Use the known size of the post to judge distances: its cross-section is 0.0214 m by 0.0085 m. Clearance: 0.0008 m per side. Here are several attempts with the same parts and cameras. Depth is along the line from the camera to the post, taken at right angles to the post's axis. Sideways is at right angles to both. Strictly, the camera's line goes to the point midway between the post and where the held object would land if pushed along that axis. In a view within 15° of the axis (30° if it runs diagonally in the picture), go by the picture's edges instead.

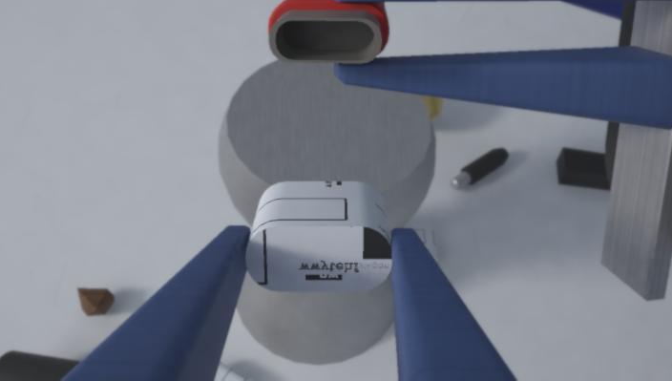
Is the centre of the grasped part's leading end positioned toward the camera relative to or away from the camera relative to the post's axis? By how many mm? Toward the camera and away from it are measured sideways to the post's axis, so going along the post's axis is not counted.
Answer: away, 34 mm

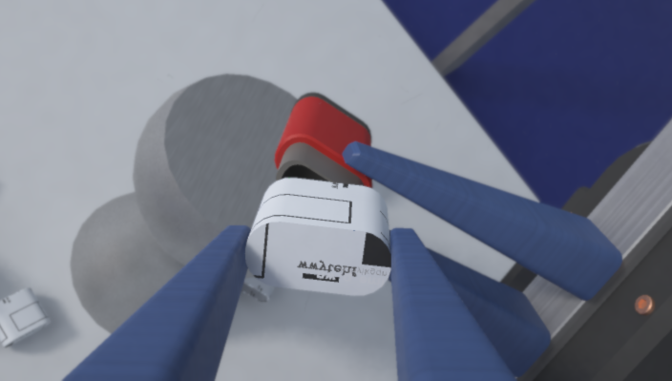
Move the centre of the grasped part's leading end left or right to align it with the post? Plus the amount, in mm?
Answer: left, 2 mm
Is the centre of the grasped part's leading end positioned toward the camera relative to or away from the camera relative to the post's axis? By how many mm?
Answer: toward, 2 mm
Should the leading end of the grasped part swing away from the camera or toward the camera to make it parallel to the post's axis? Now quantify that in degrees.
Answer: 0 degrees

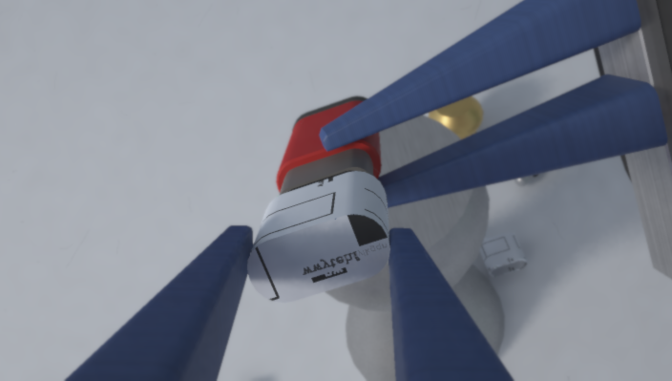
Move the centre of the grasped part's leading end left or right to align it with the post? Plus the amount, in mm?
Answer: left, 1 mm
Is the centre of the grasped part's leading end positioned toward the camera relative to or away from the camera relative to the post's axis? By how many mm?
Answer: 0 mm
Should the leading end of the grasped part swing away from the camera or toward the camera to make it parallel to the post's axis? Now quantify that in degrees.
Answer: 0 degrees

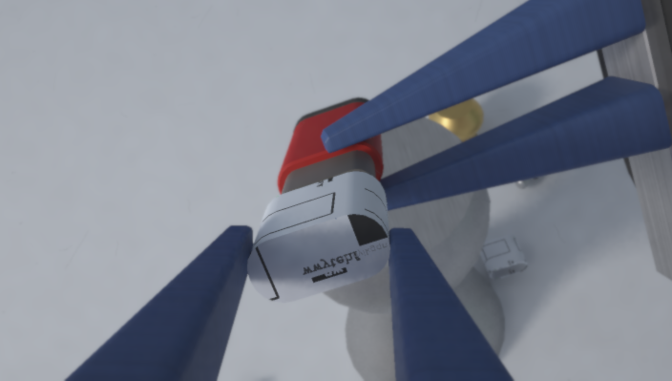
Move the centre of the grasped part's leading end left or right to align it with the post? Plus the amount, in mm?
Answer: 0 mm
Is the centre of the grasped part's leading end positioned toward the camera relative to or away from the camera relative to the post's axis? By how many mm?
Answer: 0 mm
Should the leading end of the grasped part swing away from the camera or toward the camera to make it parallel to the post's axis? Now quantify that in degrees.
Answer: 0 degrees

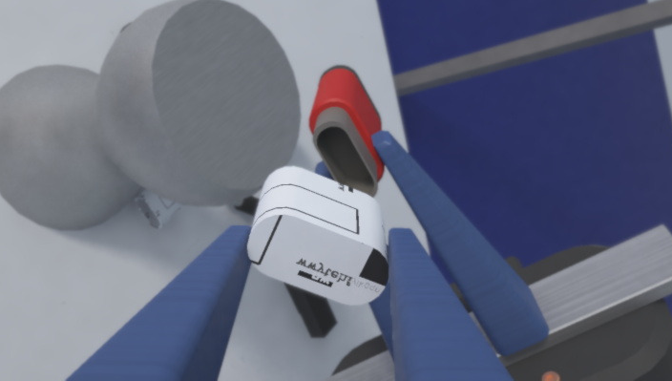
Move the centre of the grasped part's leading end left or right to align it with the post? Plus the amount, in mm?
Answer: right, 4 mm
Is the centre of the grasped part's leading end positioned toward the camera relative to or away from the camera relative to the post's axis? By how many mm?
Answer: away, 3 mm
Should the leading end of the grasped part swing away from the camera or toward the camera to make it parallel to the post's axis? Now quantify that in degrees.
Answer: away, 3 degrees

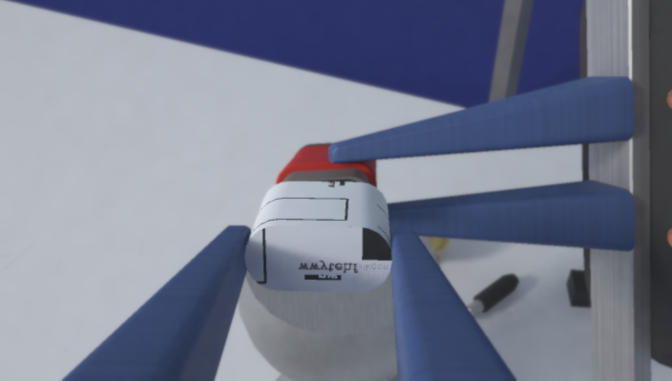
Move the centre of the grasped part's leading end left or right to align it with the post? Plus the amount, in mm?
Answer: left, 2 mm
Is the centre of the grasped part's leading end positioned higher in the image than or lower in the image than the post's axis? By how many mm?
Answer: higher, 1 mm
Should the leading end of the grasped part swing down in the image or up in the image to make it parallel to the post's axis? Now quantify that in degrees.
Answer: down, 11 degrees

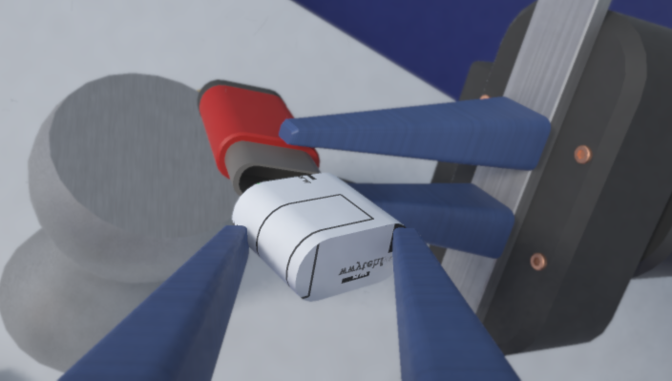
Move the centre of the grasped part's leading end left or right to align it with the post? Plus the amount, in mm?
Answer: 0 mm
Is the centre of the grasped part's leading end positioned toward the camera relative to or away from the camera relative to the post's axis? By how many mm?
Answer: toward, 3 mm
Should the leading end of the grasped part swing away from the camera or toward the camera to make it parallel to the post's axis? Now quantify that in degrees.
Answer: away, 13 degrees

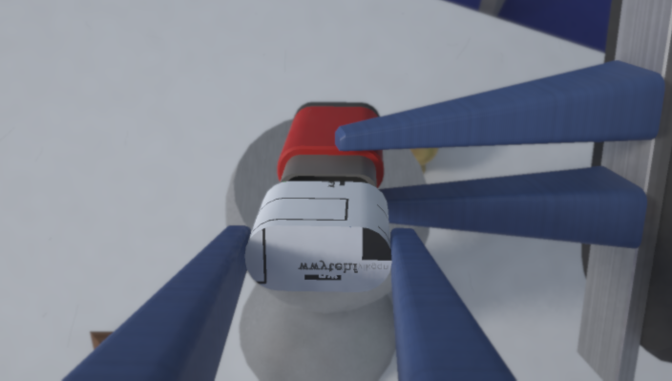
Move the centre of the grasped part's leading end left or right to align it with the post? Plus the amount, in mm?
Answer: 0 mm
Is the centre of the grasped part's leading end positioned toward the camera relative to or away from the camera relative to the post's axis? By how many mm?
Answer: 0 mm
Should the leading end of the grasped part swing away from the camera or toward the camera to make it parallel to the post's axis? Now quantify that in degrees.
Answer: 0 degrees
